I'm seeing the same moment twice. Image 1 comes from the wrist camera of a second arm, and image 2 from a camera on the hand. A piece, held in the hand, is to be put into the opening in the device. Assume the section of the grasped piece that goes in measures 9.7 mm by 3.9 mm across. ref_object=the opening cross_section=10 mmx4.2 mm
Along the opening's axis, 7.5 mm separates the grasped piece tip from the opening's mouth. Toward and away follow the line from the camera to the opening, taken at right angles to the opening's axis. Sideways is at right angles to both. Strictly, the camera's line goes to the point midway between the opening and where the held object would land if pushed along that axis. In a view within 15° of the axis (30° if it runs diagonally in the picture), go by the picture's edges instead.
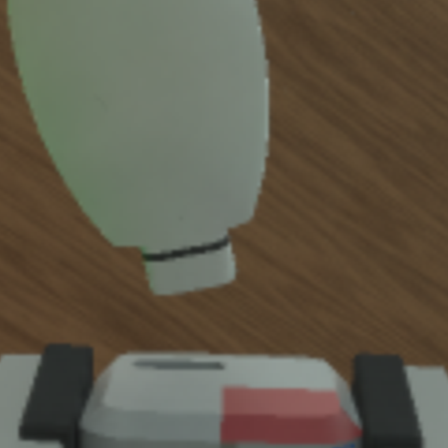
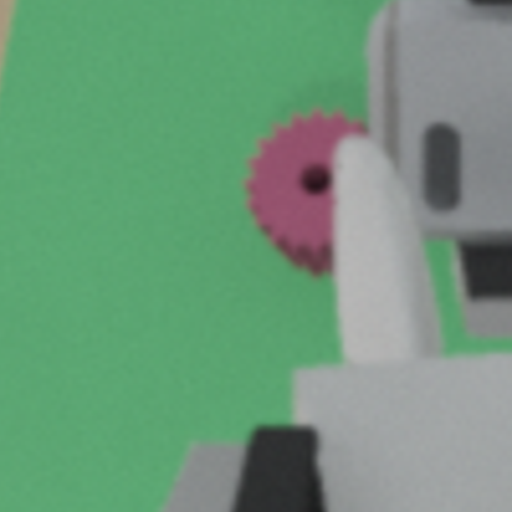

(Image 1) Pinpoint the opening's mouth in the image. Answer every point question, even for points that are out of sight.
(179, 365)

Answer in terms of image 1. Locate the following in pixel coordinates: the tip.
(194, 282)

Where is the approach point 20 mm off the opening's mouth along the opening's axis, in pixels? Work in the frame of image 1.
(184, 176)

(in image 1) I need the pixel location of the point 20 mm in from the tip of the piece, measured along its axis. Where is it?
(154, 115)

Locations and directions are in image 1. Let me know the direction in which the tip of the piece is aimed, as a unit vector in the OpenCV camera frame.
[0.20, 0.92, 0.35]

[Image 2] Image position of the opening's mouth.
(441, 168)

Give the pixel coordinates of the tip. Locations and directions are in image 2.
(354, 175)

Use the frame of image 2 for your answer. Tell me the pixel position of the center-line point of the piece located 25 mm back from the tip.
(384, 309)

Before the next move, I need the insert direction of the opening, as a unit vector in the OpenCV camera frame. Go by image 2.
[0.11, -0.27, 0.96]

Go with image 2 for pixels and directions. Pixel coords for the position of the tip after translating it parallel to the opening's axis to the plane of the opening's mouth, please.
(367, 155)

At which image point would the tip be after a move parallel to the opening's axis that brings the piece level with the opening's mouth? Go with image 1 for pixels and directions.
(192, 349)

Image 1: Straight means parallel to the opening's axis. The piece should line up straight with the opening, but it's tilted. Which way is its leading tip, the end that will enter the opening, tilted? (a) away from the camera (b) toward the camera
a

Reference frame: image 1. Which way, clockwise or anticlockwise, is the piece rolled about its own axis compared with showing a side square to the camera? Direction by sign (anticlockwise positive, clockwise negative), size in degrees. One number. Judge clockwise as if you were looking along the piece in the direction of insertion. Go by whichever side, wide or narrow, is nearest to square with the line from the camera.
-7

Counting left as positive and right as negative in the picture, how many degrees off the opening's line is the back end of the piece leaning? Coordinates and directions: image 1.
14°

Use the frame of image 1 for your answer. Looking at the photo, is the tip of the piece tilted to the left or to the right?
To the right.

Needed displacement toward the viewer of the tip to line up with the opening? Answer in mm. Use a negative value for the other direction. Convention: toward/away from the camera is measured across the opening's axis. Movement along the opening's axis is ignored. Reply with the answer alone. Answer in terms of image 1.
7.9

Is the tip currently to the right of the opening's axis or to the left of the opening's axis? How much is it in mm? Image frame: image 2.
7.5 mm left

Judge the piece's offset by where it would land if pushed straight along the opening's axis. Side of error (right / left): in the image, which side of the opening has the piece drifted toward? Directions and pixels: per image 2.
Left

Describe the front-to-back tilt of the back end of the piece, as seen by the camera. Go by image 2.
Leaning away from the camera
